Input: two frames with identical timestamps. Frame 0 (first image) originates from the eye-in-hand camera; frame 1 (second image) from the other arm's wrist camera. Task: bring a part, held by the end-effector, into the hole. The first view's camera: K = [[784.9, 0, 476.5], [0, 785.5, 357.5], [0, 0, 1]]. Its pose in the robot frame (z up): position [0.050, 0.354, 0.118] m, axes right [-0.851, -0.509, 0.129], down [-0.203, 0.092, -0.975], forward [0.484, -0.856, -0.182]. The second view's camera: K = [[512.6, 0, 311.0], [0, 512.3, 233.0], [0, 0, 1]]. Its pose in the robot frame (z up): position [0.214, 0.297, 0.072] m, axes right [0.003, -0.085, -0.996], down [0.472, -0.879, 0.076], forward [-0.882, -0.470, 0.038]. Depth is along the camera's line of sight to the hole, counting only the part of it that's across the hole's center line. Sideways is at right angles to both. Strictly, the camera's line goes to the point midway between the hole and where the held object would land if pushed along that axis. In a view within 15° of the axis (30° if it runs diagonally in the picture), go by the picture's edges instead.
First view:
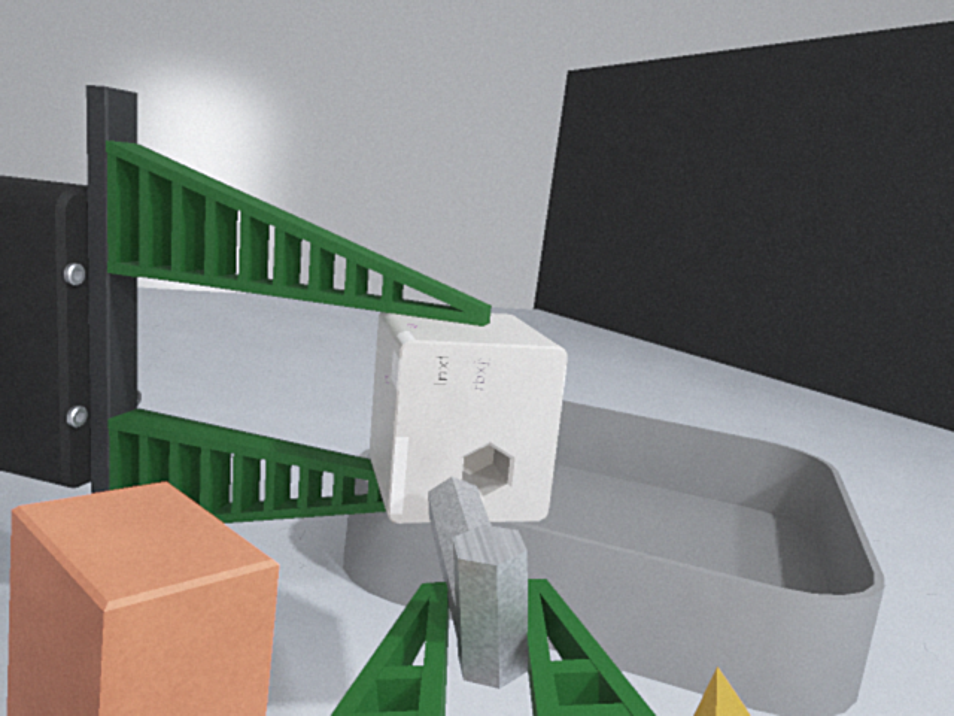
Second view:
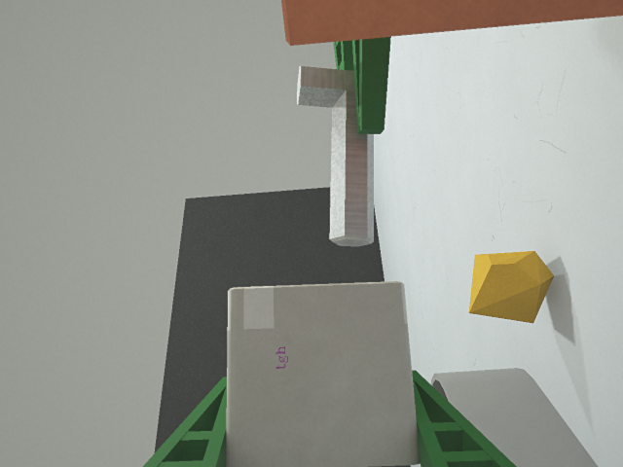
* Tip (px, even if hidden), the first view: (452, 500)
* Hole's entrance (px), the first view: (486, 472)
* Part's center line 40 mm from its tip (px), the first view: (495, 646)
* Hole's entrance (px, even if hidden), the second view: (347, 297)
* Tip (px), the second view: (351, 242)
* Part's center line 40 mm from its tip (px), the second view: (353, 78)
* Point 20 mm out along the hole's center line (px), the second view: (343, 215)
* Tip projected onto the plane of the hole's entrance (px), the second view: (354, 290)
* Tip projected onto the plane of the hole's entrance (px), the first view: (440, 477)

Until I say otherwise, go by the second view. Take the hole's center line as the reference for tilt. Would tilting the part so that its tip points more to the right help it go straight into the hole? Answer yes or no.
yes

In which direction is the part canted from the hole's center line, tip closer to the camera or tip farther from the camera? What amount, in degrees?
Farther, 3.4 deg

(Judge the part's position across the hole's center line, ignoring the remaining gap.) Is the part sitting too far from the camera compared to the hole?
No

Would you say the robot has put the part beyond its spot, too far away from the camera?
No

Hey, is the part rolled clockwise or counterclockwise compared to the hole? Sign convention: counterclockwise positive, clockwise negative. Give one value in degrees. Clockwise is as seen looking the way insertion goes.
+7.9

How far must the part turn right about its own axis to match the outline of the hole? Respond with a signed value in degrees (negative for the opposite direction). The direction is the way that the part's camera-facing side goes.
-7.9

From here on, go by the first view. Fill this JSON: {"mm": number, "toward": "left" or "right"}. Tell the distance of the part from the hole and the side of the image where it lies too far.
{"mm": 8.0, "toward": "left"}

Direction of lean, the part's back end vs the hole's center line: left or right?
Left

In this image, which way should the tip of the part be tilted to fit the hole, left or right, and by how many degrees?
Left, 5.0 degrees
